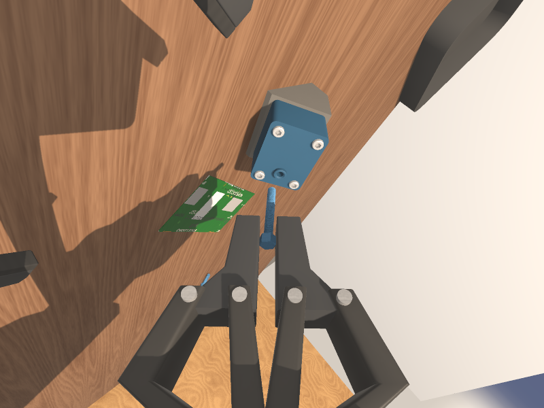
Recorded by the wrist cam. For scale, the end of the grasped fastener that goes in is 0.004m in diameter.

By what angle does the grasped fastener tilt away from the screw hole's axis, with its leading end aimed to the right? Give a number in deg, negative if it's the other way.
1
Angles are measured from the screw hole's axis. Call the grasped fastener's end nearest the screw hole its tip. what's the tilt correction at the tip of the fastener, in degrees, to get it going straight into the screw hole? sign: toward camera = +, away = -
+2°
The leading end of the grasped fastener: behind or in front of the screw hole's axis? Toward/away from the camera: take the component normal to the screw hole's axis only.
In front
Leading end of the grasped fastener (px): (271, 189)
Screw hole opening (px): (279, 175)
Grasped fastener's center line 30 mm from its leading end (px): (267, 241)
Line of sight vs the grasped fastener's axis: 44 degrees
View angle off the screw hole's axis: 43 degrees
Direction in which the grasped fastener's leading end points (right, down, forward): [0.05, -0.73, 0.68]
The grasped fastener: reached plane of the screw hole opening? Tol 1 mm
No
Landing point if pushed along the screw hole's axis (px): (274, 143)
